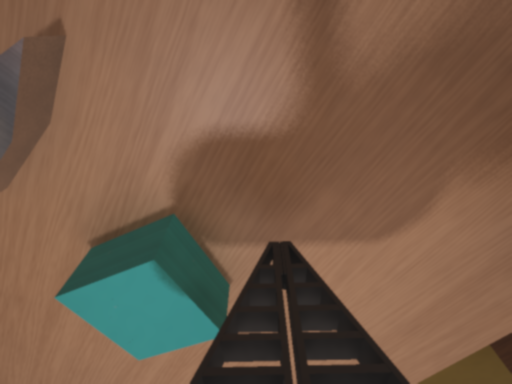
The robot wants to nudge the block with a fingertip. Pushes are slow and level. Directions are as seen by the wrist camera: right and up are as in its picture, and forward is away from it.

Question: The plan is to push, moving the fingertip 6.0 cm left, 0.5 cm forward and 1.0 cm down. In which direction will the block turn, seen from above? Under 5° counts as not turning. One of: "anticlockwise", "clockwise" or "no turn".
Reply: anticlockwise

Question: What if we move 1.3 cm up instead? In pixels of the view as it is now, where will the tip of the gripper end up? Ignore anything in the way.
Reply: [279, 222]

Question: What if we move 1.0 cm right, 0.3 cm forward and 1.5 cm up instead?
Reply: [298, 218]
